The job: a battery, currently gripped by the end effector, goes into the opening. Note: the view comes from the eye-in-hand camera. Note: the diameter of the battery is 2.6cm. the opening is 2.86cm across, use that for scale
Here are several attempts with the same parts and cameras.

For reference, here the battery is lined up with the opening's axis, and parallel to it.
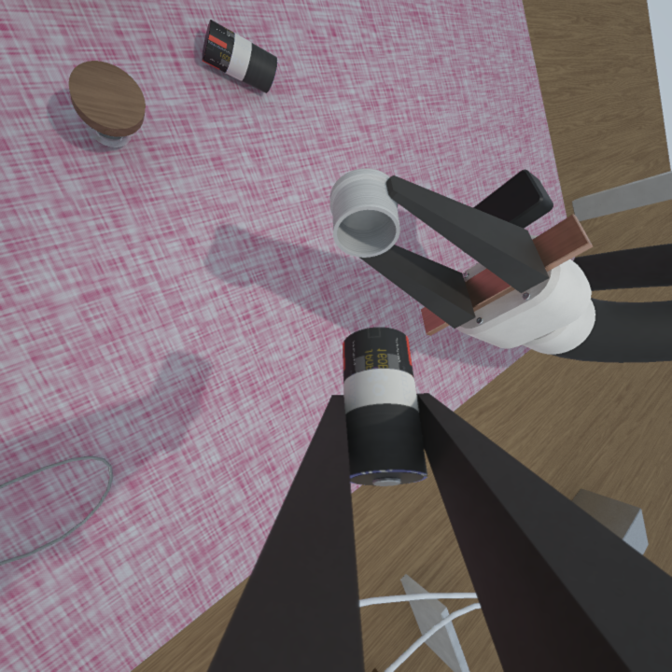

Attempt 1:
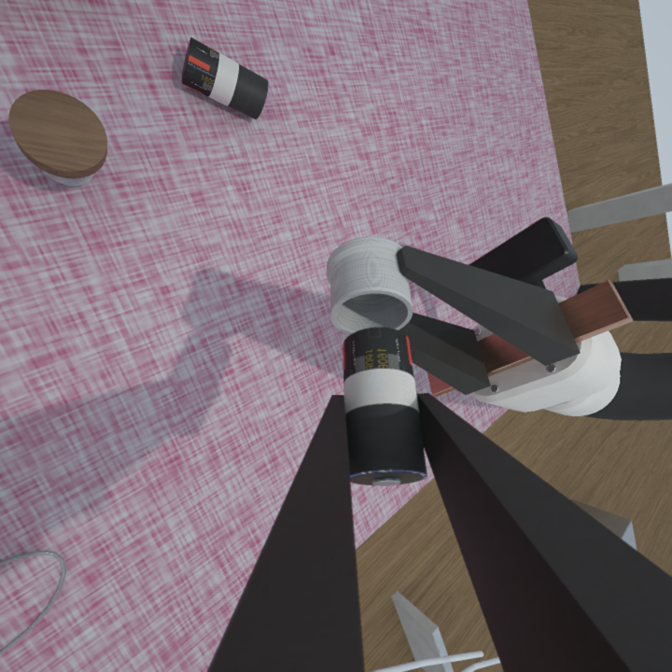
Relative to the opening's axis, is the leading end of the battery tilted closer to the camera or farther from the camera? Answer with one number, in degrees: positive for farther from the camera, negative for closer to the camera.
0

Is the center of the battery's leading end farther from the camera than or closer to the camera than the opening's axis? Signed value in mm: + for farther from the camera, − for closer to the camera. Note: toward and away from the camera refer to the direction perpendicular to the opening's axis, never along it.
5.7

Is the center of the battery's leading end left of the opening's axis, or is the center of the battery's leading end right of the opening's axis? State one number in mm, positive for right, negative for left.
0.8

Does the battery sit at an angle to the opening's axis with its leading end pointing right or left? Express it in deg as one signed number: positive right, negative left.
0

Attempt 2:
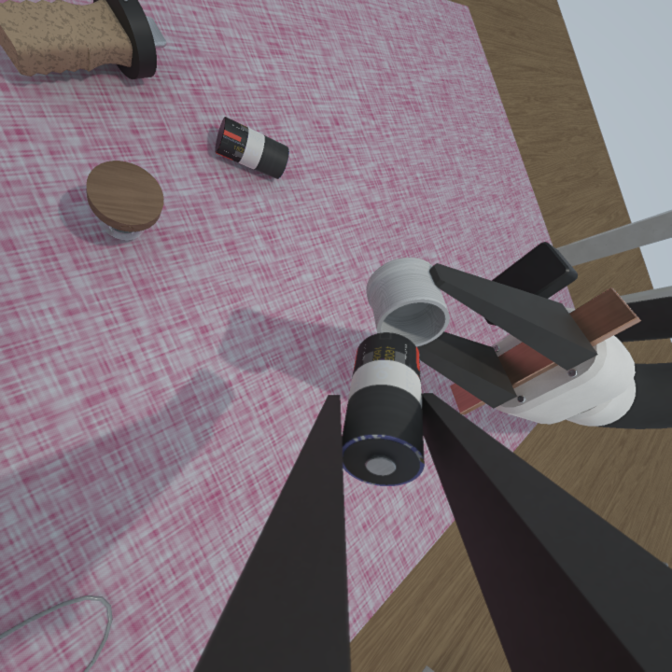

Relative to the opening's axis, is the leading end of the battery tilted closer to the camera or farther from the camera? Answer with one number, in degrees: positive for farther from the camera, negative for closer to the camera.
16

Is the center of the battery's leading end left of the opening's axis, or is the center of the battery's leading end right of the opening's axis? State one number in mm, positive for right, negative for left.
-13.6

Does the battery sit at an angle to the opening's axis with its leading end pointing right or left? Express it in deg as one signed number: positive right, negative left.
9

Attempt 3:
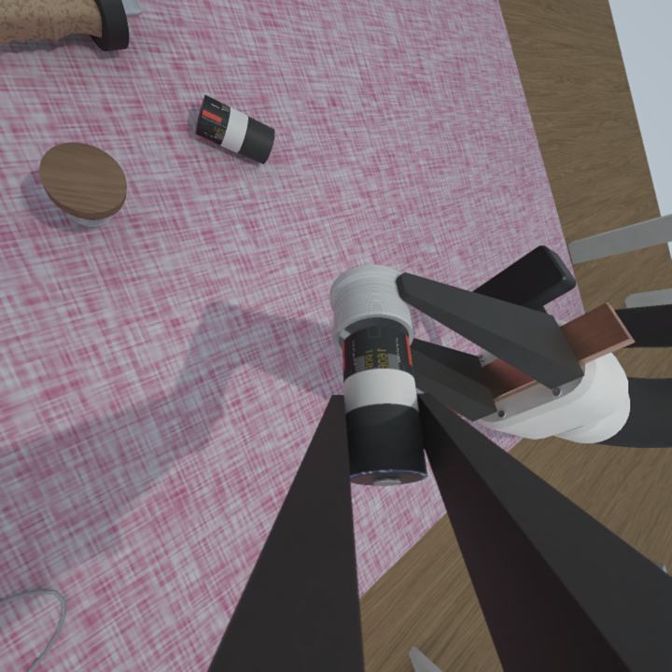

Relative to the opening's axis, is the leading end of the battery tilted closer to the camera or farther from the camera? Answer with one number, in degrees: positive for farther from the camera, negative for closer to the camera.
-6

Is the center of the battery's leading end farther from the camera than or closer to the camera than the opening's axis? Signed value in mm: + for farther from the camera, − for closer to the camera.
-2.6

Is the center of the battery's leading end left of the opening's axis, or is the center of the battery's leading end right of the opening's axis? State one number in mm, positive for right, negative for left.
0.6

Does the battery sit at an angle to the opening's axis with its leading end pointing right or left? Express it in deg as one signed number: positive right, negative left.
1

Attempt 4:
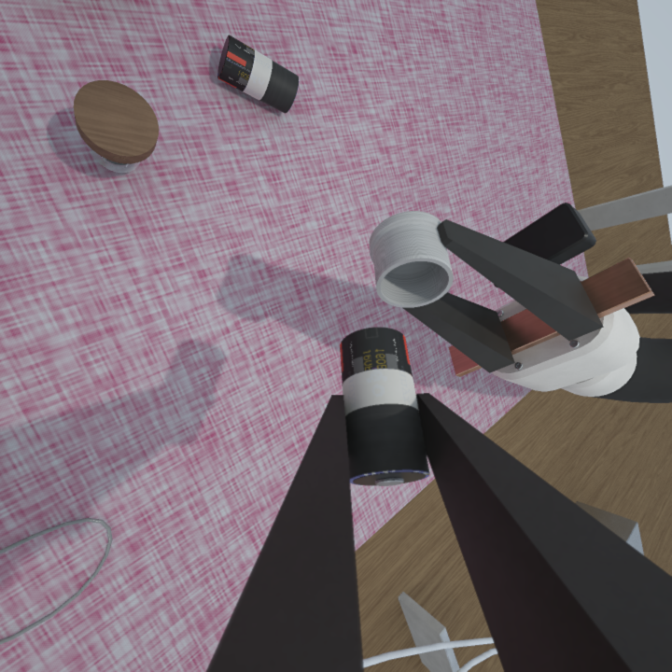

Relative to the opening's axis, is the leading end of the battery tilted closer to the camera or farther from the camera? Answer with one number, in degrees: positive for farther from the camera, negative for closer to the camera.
-2

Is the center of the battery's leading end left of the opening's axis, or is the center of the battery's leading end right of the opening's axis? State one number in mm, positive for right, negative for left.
-19.6

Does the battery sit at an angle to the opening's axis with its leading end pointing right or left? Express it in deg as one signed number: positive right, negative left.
-2

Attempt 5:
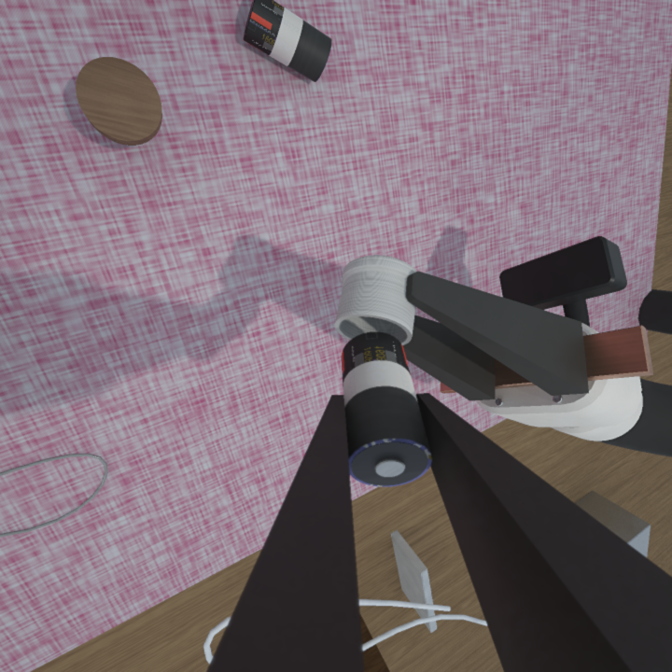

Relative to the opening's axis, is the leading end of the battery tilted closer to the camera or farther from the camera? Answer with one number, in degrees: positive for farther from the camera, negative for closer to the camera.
30

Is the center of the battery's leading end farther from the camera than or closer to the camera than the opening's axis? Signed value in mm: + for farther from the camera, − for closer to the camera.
3.0

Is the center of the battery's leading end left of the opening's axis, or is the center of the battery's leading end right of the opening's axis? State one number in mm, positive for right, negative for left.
1.6

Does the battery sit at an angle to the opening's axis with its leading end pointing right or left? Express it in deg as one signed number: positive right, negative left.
-12

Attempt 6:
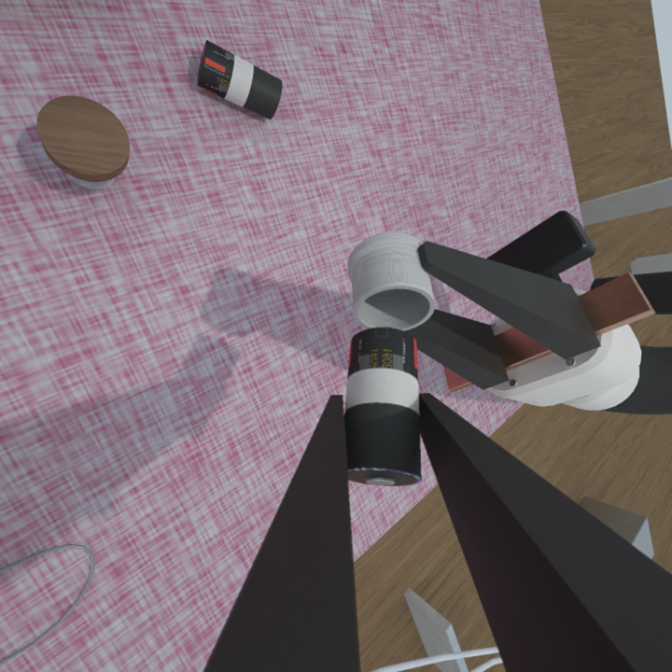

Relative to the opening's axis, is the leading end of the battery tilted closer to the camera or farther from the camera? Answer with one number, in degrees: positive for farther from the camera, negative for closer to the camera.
2

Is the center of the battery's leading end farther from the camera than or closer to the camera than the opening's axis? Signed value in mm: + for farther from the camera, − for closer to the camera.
4.6

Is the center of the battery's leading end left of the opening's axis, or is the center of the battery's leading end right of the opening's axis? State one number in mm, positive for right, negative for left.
-5.5

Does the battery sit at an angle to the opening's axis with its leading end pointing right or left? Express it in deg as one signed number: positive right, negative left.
6

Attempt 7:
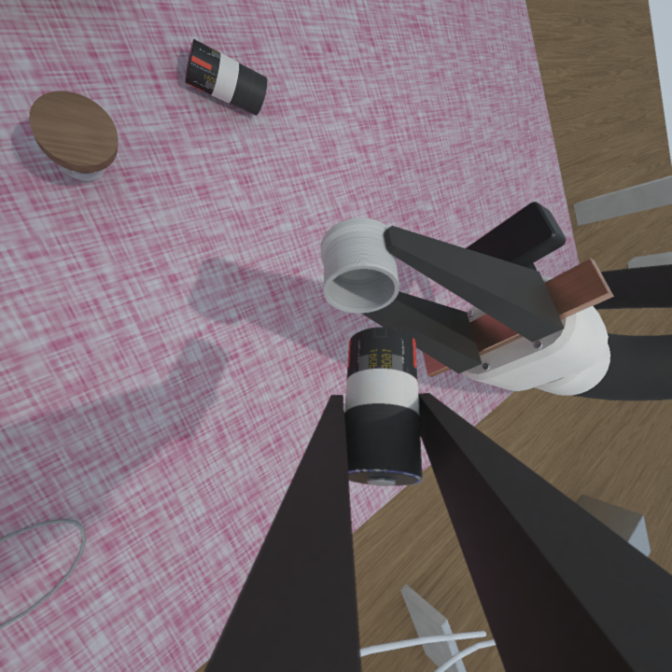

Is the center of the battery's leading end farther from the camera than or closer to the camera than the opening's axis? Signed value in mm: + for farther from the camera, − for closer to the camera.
2.0

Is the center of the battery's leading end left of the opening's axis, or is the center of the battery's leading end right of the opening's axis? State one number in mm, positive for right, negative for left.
6.7

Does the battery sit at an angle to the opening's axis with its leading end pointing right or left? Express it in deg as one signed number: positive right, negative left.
5
